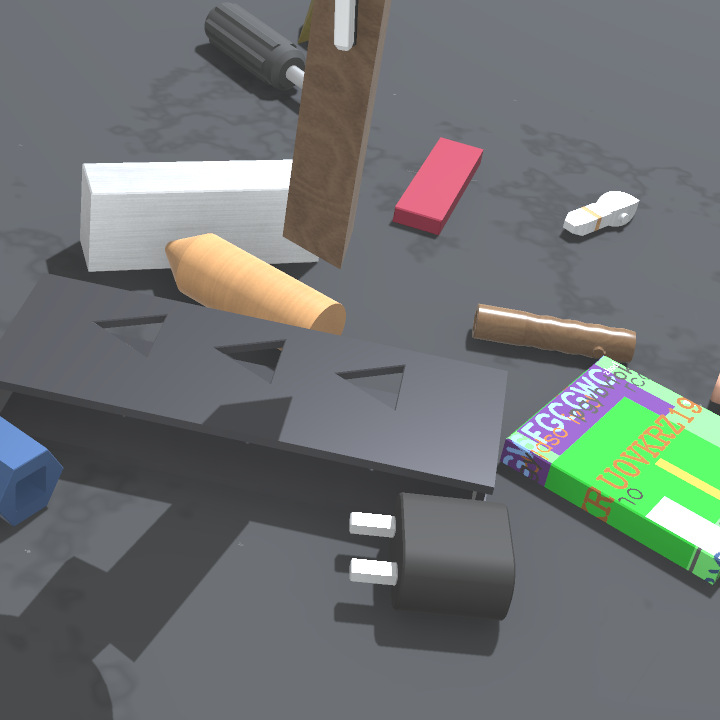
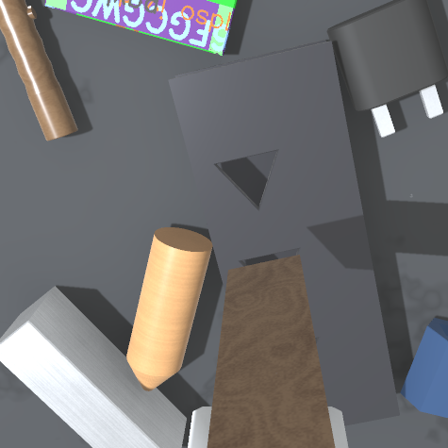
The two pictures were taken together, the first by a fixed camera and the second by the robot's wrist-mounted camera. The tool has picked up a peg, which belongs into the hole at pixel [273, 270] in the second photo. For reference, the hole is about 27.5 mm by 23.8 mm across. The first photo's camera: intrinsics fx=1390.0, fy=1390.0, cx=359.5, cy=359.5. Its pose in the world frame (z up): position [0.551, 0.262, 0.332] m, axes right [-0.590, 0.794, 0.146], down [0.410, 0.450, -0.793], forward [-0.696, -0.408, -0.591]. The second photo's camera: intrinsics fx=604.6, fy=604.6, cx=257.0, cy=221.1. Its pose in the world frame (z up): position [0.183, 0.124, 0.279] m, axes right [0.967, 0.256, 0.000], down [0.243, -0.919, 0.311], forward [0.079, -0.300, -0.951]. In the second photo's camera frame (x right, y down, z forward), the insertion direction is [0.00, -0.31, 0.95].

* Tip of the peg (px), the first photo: (325, 245)
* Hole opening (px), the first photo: (256, 356)
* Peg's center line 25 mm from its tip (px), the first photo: (335, 182)
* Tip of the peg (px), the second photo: (268, 281)
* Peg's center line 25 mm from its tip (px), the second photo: (269, 312)
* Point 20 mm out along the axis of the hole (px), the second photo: (274, 289)
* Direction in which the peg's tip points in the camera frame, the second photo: [0.00, -0.31, 0.95]
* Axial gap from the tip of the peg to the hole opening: 53.6 mm
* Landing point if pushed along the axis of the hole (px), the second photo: (266, 232)
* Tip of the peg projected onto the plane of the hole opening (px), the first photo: (306, 368)

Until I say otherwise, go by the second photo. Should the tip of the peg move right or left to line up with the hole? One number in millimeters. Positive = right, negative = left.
+2.2

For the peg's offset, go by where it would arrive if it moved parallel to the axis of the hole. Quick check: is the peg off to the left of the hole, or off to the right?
It's off to the left.

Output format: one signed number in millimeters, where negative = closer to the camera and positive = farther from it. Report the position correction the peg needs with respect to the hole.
18.6

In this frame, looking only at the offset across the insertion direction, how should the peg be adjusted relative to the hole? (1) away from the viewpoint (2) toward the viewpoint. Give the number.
1
